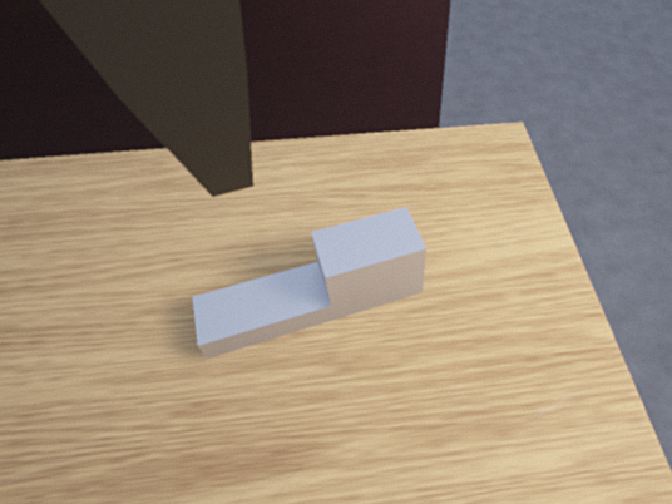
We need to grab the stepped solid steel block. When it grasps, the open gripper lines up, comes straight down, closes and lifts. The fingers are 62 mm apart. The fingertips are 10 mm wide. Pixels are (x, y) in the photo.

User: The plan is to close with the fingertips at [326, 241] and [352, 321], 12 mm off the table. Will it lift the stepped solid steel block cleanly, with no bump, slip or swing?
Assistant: Yes
